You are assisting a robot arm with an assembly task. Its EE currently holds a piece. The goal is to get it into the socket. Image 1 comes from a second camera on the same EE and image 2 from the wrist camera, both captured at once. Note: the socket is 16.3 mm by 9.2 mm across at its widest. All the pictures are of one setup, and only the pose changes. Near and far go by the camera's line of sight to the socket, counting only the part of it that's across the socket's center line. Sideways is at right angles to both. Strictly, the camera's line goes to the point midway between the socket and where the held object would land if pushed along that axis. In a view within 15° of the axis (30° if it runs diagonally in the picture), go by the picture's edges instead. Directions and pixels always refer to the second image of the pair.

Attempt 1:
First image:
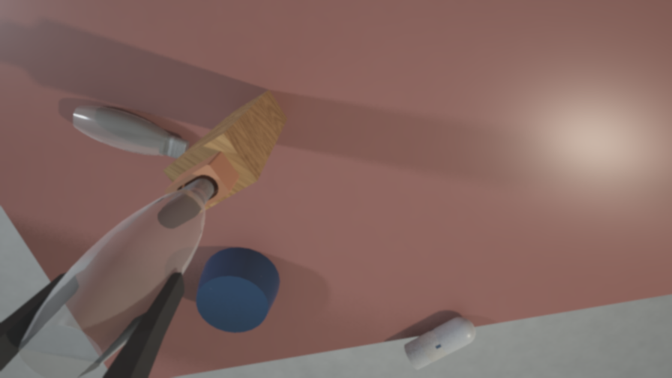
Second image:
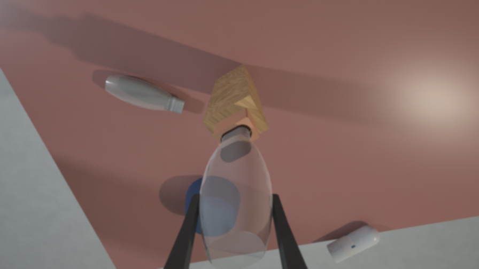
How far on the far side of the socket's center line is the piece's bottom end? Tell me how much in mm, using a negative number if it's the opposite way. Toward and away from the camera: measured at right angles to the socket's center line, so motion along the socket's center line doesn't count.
0.0
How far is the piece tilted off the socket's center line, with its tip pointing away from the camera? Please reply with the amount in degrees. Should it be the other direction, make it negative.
0
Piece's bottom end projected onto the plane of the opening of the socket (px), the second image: [235, 136]

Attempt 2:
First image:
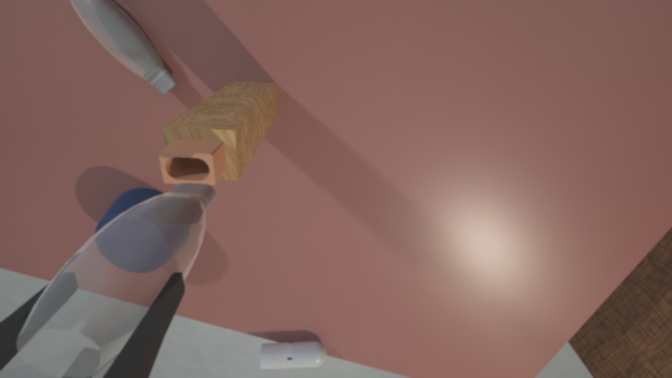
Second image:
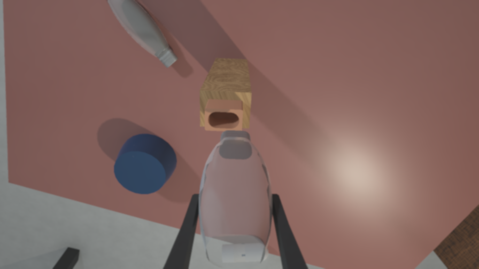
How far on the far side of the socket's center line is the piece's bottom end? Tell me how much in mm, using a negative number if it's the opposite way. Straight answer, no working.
3.3
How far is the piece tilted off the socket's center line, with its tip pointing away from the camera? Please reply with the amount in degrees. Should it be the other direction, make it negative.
2
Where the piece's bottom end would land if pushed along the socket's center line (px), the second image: [235, 127]

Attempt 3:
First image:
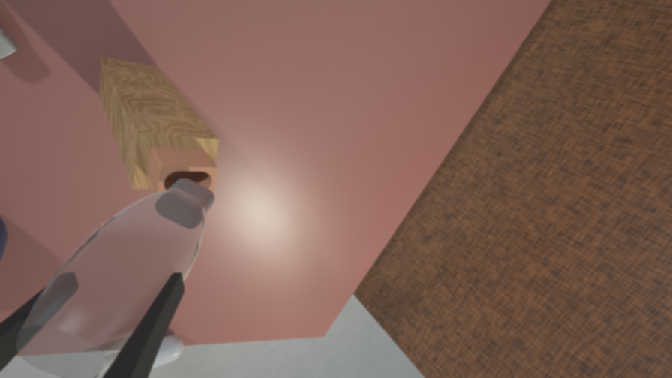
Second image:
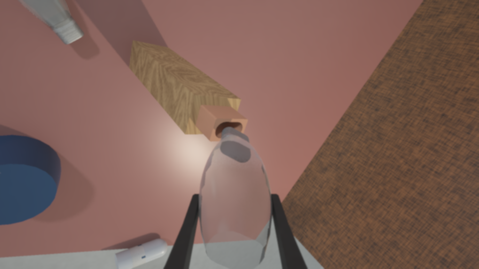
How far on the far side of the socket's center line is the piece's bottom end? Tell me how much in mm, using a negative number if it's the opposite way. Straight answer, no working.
1.8
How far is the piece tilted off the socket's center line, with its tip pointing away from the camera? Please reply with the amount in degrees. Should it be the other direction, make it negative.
31
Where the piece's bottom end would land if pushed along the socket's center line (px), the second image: [230, 132]

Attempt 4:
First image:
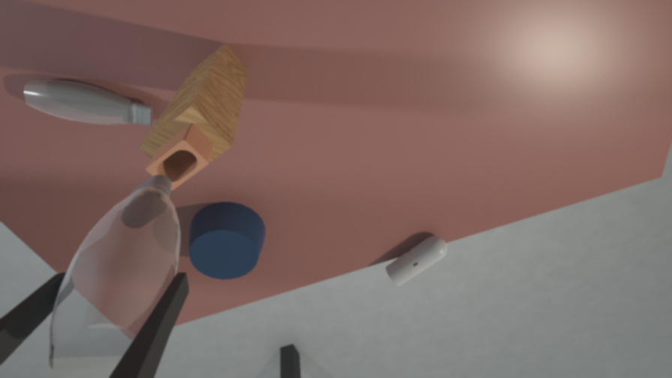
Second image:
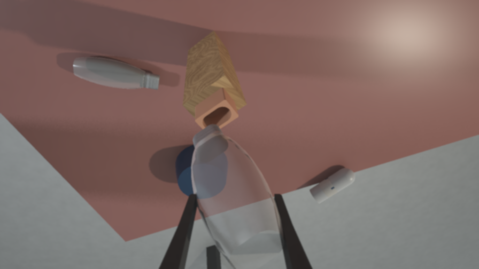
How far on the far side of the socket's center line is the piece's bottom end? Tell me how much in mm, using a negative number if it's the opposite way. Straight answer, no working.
1.2
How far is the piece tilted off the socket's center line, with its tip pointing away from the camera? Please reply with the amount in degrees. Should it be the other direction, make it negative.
7
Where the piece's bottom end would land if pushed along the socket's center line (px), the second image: [205, 121]
